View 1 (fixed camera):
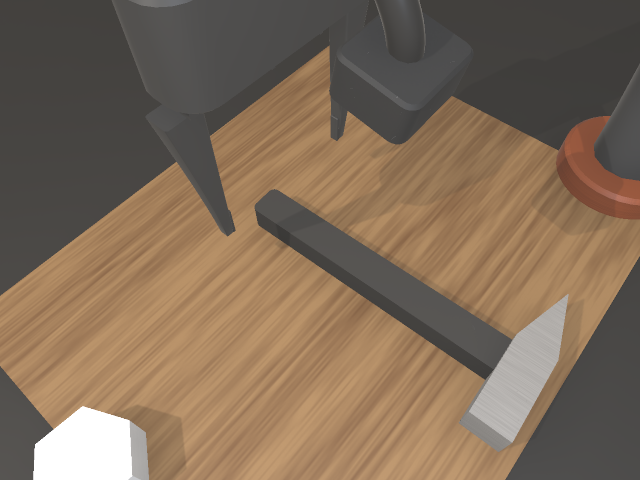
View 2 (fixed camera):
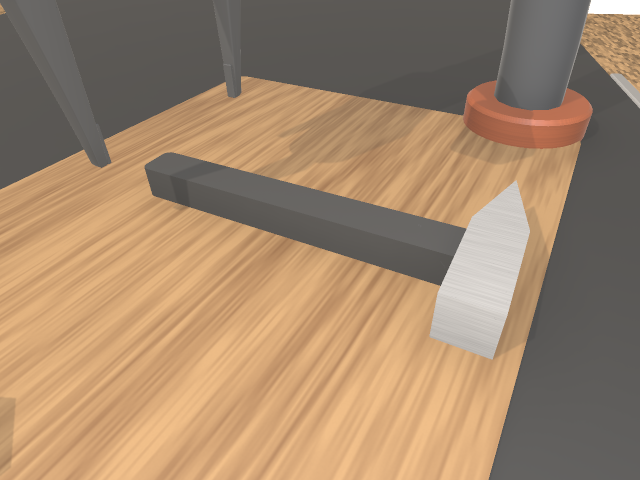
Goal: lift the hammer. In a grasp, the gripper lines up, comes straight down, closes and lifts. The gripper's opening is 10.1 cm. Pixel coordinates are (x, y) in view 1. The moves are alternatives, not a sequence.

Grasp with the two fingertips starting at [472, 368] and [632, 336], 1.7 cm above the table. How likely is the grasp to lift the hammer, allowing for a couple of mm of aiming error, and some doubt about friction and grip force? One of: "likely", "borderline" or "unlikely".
borderline

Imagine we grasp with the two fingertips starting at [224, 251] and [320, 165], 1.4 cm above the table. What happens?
It swings in the fingers, since they grip too far from its center of mass.
